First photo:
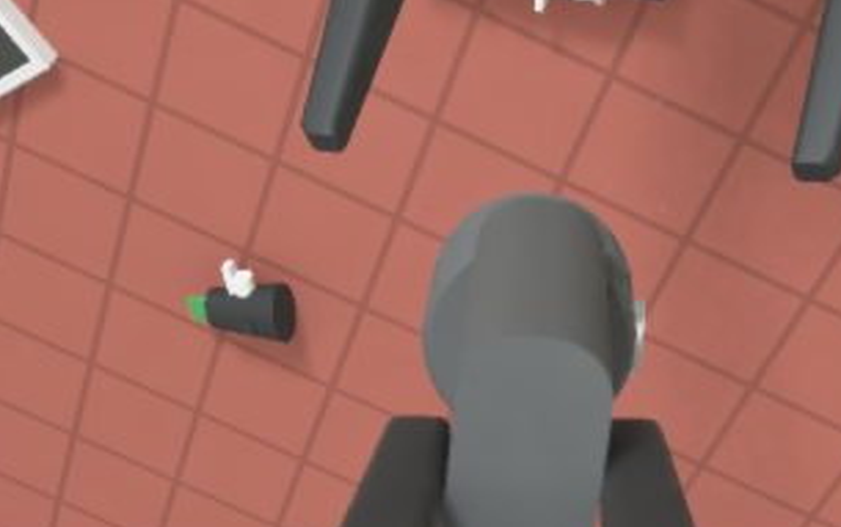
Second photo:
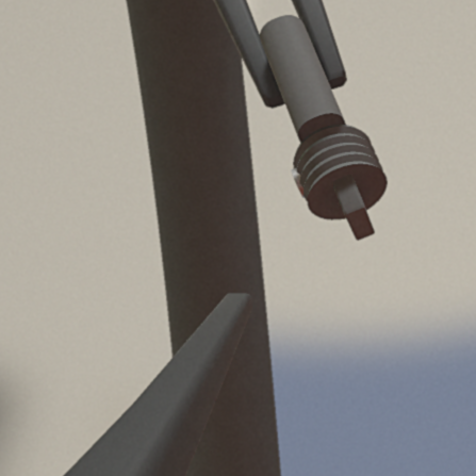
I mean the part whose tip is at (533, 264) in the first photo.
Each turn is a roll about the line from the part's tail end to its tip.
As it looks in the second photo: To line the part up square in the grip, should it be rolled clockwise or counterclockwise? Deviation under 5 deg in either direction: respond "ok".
clockwise

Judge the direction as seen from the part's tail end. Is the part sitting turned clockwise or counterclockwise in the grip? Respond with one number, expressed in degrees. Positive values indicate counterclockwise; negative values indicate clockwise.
-6
